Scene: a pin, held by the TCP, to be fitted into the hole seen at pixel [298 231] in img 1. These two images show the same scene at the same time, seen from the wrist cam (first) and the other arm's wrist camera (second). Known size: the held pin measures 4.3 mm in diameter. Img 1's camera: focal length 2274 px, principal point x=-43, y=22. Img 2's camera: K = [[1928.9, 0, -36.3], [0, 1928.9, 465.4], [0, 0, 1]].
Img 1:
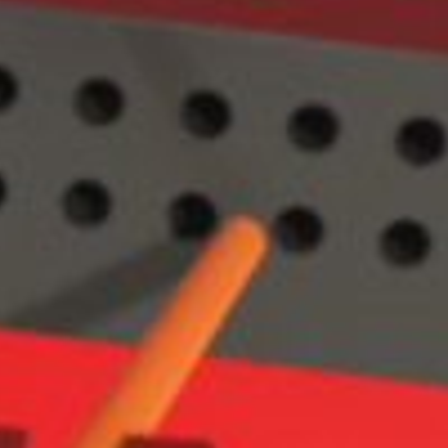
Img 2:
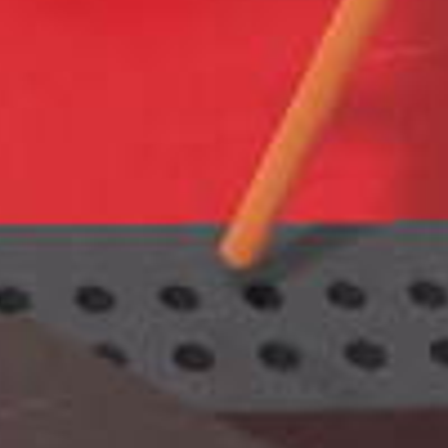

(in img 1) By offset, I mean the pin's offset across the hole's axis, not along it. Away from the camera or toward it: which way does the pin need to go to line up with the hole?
away

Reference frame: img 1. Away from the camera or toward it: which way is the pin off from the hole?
toward

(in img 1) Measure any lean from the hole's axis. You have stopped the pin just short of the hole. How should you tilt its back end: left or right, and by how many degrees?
Right, 13°

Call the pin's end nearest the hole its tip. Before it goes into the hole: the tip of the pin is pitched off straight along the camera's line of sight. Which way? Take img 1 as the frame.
Away from the lens

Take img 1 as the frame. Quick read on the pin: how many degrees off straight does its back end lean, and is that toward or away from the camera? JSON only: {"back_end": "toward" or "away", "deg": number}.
{"back_end": "toward", "deg": 3}

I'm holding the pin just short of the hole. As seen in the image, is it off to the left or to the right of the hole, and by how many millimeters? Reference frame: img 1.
To the left, 5.2 mm

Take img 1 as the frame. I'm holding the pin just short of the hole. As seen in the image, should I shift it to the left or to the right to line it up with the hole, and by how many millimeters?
To the right, 5.2 mm

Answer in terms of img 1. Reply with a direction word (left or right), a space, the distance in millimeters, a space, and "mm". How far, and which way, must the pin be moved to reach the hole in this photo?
right 5.2 mm
